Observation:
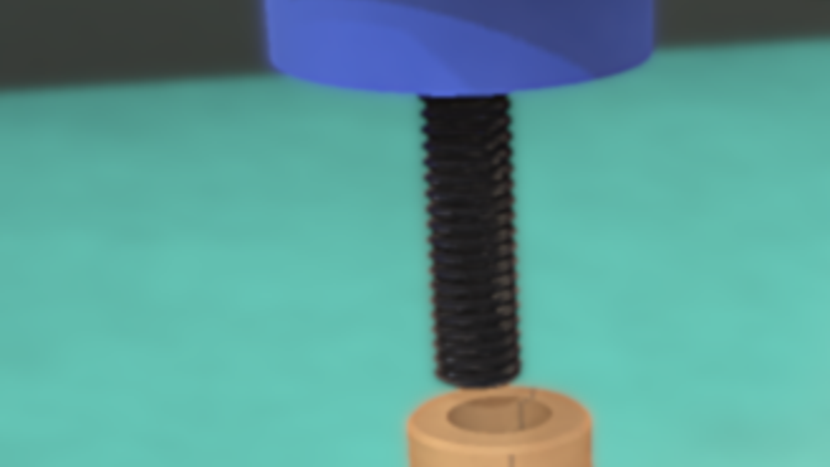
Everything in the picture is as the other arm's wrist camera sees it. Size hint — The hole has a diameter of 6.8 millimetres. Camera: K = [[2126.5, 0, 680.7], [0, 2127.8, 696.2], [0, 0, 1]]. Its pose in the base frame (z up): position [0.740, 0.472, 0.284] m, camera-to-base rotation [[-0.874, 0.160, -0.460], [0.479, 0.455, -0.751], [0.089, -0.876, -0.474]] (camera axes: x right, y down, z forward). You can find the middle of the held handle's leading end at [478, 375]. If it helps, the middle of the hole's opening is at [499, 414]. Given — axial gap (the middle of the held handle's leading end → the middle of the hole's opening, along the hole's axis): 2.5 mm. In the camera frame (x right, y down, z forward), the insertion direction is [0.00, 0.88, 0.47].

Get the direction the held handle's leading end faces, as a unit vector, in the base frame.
[-0.08, 0.04, -1.00]
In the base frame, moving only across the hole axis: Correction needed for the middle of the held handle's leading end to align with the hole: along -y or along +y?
+y
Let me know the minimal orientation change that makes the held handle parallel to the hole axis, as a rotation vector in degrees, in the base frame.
[0, 0, 0]
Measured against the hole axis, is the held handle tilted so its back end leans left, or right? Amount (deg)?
0.0°
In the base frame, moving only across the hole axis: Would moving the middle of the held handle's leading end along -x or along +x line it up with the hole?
-x
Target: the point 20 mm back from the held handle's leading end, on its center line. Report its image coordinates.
[463, 54]
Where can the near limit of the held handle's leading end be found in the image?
[479, 391]
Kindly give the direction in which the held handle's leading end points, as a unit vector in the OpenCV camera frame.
[0.00, 0.88, 0.47]
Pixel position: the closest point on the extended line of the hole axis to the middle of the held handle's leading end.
[497, 376]
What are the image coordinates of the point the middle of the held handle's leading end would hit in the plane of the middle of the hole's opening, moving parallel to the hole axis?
[480, 412]
